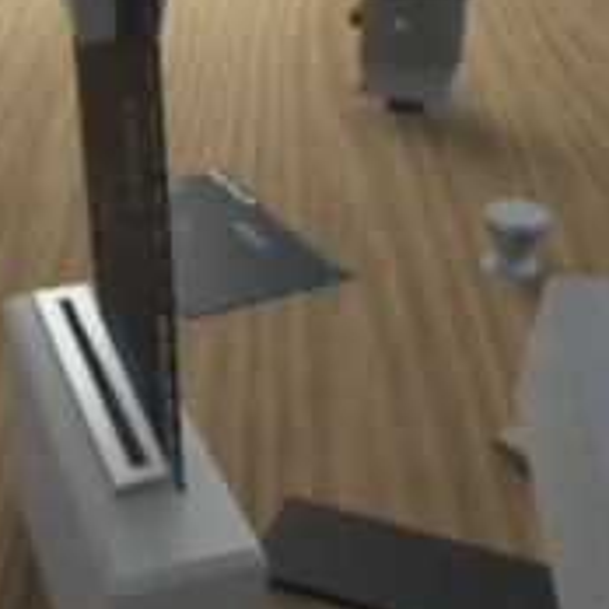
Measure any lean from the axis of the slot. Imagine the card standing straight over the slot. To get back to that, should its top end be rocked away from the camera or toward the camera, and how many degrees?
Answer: Away from the camera, 2 degrees.
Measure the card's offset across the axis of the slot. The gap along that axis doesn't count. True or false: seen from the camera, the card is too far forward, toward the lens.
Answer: True
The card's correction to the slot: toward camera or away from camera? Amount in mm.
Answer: Away from camera, 9 mm.
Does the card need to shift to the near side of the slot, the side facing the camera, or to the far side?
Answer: far
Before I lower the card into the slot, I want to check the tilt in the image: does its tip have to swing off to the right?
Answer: No
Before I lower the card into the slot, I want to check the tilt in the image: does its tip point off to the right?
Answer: Yes
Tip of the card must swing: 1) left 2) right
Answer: 1
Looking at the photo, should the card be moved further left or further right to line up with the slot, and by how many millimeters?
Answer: Further left, 7 mm
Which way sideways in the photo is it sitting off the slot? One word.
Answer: right
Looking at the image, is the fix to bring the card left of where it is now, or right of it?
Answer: The fix is to bring it left.
